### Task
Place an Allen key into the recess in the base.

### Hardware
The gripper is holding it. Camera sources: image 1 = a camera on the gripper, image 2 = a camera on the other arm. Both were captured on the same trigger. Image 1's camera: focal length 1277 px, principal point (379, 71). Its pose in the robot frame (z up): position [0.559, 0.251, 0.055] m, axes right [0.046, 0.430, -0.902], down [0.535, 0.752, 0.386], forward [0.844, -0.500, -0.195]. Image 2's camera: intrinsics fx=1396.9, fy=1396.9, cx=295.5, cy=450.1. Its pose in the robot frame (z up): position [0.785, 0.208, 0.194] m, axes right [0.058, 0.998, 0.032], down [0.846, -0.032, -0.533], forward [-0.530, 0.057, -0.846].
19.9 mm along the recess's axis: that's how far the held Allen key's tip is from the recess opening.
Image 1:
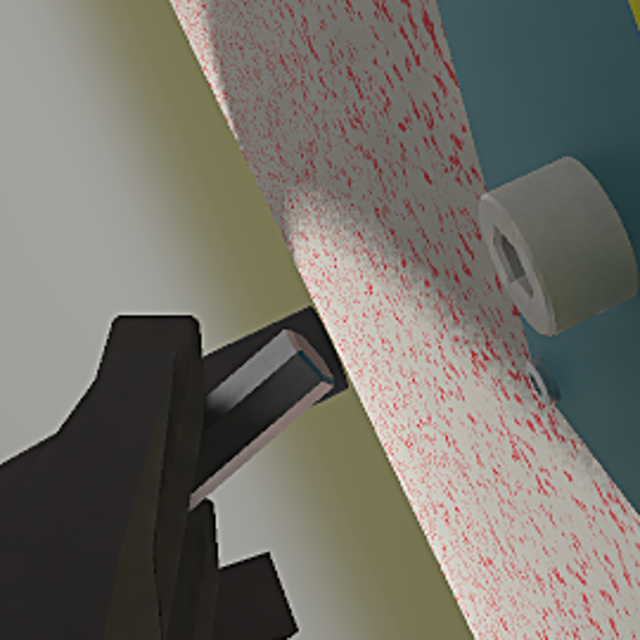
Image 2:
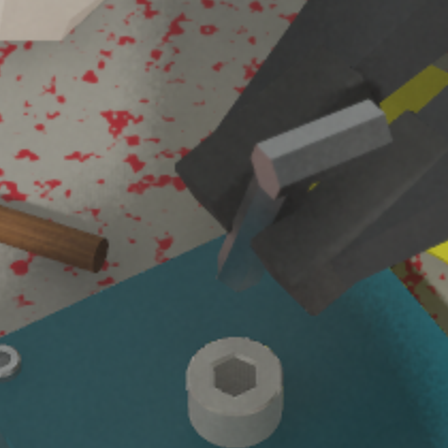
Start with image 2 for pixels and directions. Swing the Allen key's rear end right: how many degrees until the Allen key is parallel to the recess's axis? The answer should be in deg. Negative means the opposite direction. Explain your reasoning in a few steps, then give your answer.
Tip at (237, 271)
30 mm back along its center line: (284, 173)
If it were straight, that would be at (236, 105)
The difference has a component of 47.1 px right
At about 8.68 px/mm, that's 47.1 / 8.68 = 5.4 mm
Its rear end leans asin(5.4 / 30) = 10° that way, so its tip points left
=> -10

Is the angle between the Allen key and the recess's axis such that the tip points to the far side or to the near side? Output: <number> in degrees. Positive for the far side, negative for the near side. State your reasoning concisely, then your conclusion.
Tip at (237, 271)
30 mm back along its center line: (284, 173)
If it were straight, that would be at (236, 105)
The difference has a component of 56.5 px to the near side
At about 6.32 px/mm, that's 56.5 / 6.32 = 8.9 mm
Its rear end leans asin(8.9 / 30) = 17° that way, so its tip points to the far side
=> 17

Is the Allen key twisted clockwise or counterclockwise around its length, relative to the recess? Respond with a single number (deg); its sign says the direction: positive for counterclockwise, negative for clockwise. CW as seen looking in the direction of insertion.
-2

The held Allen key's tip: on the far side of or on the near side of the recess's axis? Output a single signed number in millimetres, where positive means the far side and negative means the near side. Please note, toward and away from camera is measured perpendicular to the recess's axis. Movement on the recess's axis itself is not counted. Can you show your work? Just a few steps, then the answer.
Image 2: tip at (237, 271), recess at (235, 374)
Image 1: tip at (312, 355), recess at (512, 266)
Let g be the gap along the axis, d the offset away from image 2's camera, and s the offset to the right in image 2
s ≈ 0.5 mm
In image 2 it looks 13.9 mm out along the axis: 0.58 g + 0.82 d = 13.9
In image 1 it looks 18.7 mm out along the axis: 0.97 g - 0.21 d - 0.07 s = 18.7
Solving: g = 19.9 mm, d = 2.9 mm
=> 2.9

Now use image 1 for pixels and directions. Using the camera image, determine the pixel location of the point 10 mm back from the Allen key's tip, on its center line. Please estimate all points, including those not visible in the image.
(224, 431)

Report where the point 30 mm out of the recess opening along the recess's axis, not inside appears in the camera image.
(206, 411)

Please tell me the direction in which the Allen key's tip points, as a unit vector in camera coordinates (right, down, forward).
[0.76, -0.65, 0.01]

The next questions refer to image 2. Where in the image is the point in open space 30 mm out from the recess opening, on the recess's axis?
(233, 238)

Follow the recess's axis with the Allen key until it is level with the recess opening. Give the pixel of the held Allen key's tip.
(238, 358)

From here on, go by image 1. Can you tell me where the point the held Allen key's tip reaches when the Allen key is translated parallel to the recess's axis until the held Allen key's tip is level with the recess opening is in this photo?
(517, 258)

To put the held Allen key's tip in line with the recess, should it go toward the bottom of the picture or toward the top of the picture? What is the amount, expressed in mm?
Down, 0.5 mm
